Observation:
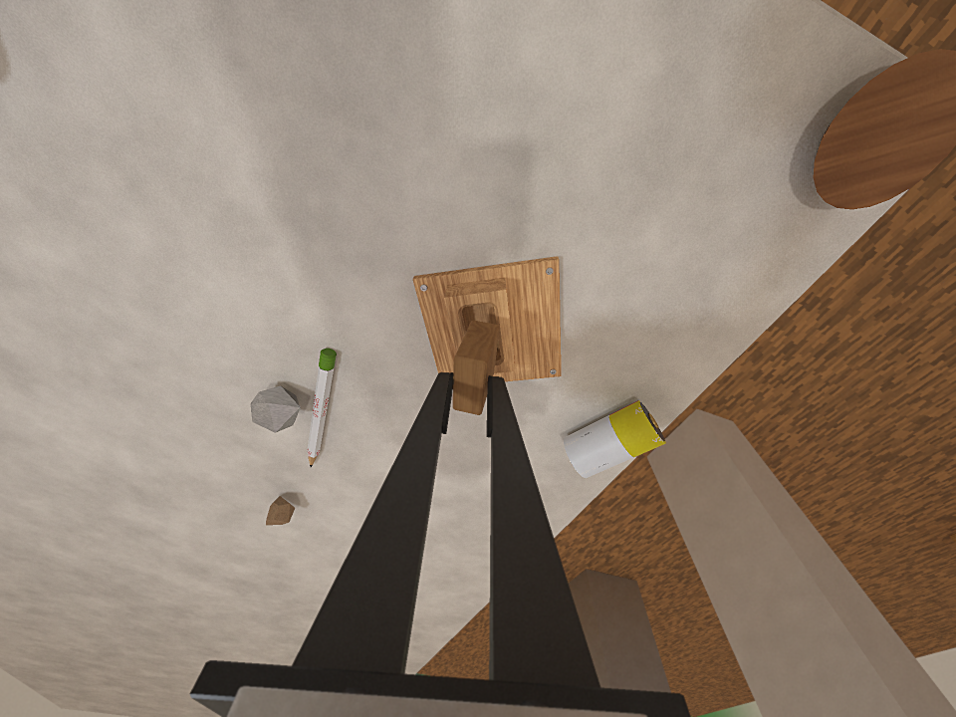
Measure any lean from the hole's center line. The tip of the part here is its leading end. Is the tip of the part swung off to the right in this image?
Yes.
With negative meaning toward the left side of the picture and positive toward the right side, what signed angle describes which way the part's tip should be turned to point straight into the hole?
-11°
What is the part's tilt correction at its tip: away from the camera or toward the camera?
The tip needs 3° away from the camera.
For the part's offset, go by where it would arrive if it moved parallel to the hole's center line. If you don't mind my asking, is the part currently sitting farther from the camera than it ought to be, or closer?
farther
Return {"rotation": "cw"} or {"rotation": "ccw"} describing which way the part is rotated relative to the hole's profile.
{"rotation": "cw"}
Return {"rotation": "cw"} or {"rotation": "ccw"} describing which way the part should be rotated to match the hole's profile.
{"rotation": "ccw"}
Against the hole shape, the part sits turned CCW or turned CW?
CW
